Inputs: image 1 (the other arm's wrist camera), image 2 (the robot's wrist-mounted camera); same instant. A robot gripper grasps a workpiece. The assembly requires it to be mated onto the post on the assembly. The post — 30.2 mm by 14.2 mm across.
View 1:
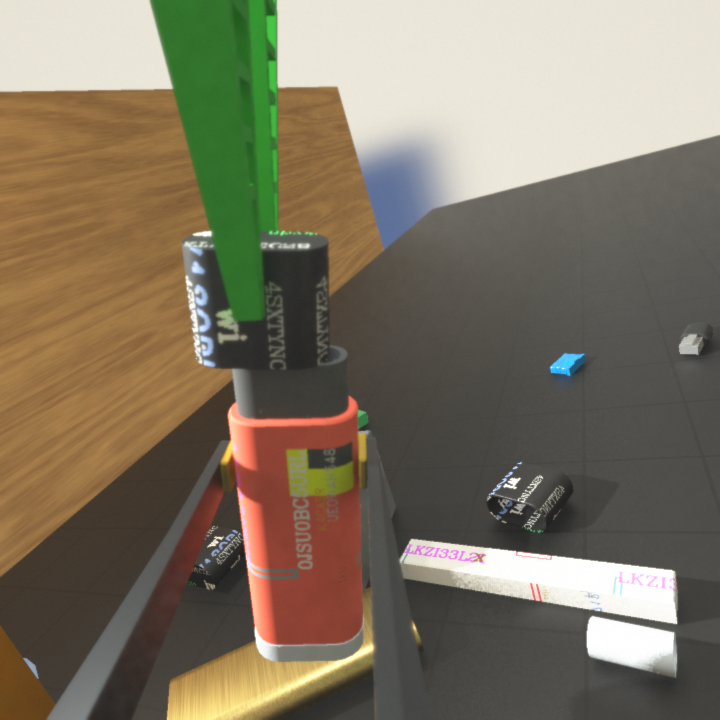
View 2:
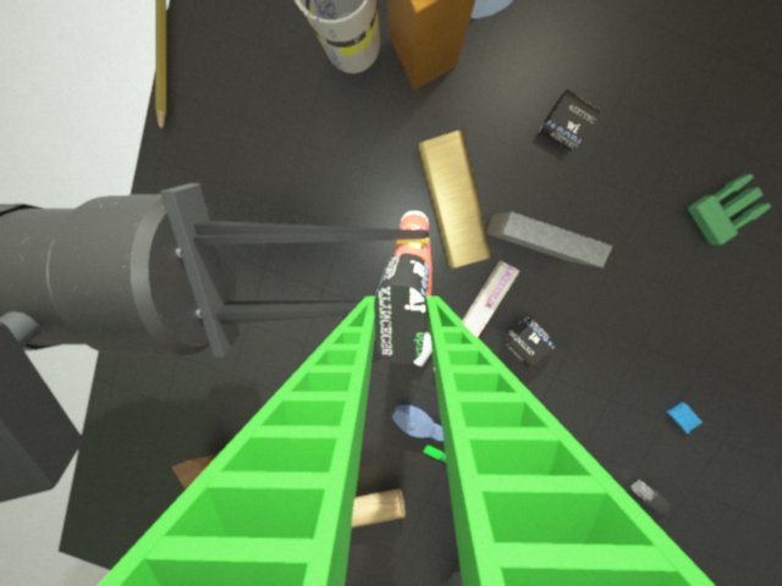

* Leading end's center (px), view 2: (407, 288)
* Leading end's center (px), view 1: (264, 354)
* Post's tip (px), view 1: (289, 355)
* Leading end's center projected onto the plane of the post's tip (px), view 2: (407, 287)
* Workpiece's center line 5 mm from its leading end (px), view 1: (262, 336)
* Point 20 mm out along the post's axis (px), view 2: (409, 324)

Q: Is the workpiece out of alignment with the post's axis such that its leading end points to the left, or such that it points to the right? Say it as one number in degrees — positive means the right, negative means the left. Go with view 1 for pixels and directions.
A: -1

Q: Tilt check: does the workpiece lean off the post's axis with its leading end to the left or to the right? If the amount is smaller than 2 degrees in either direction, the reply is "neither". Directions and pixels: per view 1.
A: neither
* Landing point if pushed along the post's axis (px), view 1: (264, 358)

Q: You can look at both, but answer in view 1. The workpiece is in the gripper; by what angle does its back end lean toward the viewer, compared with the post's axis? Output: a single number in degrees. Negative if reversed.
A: +4
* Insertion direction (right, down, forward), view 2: [0.08, -0.45, 0.89]
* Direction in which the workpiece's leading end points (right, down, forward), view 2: [0.15, -0.48, 0.87]
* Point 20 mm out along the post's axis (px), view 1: (284, 280)

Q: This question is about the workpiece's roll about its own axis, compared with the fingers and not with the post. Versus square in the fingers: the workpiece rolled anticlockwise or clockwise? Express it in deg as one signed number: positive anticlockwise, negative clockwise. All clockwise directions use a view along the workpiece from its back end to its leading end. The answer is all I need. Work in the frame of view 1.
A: 0
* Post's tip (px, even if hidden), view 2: (410, 300)
